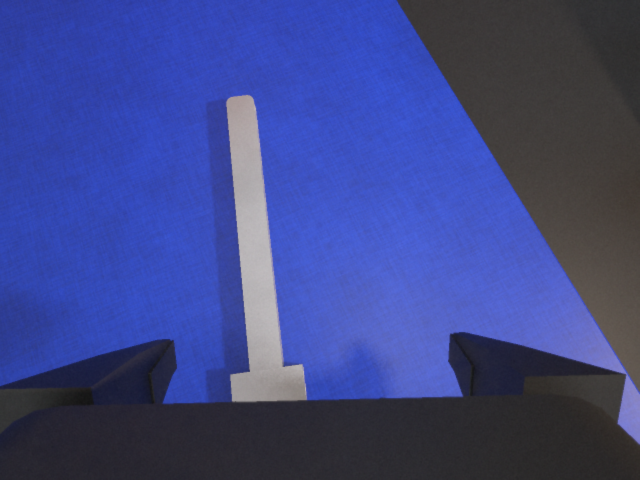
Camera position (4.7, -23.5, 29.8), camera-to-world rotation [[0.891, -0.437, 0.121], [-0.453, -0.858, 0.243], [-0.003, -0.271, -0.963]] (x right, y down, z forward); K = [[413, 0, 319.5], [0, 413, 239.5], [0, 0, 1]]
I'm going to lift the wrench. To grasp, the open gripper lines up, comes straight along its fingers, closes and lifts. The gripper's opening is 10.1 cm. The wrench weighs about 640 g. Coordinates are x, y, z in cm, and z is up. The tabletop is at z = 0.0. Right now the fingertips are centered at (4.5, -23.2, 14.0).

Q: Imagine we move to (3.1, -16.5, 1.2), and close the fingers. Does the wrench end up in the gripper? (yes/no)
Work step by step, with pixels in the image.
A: Open fingertips: (184, 277) and (328, 273)
Their height above the table: 1.2 cm
Way in: clear.
The fingers overlap it by 0.4 cm from their tips.
Width at the pads: 2.2 cm
Once gripped, the pads press on it about 10° from head-on.
Weight: about 640 g
Center of mass: (257, 271)
The pads can hold that.
Answer: yes
